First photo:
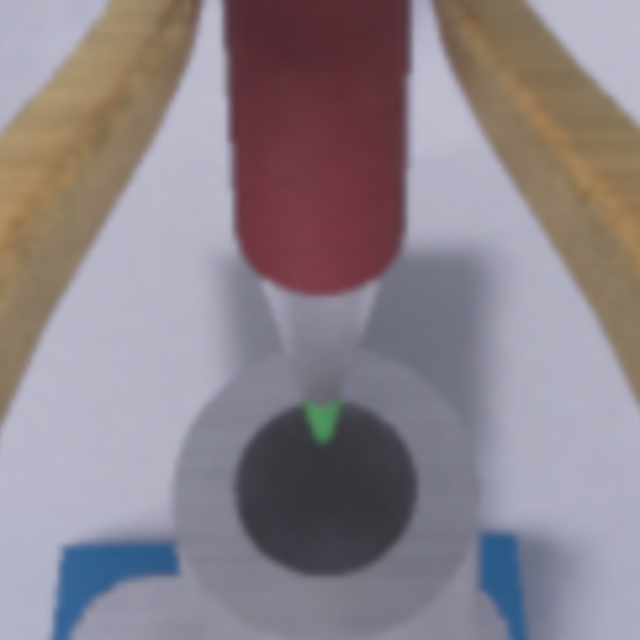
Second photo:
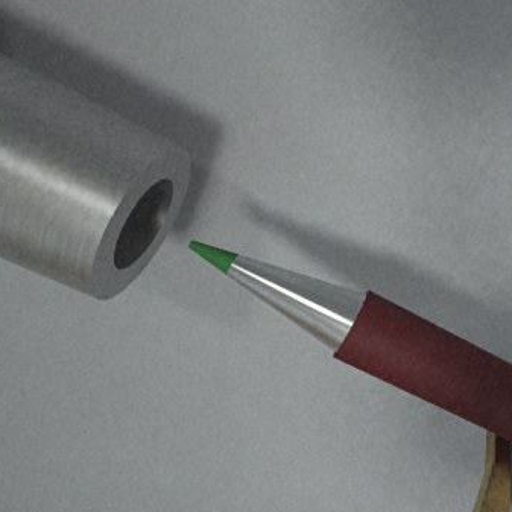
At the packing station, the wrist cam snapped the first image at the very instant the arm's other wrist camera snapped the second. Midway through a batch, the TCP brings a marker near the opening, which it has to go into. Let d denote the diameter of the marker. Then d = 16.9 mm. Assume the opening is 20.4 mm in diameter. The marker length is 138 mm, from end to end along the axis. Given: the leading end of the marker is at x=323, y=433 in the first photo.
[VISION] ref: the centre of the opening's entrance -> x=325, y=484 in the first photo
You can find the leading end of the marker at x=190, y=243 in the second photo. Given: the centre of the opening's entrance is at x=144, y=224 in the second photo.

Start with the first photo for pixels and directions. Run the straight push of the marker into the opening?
Yes. It's lined up and straight, so slide it straight in.
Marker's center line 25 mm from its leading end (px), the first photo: x=321, y=288
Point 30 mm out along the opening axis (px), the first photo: x=315, y=318
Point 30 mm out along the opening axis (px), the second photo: x=289, y=293
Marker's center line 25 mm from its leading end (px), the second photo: x=306, y=301
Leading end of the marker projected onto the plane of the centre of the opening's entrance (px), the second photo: x=146, y=222
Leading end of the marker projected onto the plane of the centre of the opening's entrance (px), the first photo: x=325, y=478
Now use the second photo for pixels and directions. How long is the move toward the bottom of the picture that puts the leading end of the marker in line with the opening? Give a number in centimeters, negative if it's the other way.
0.04
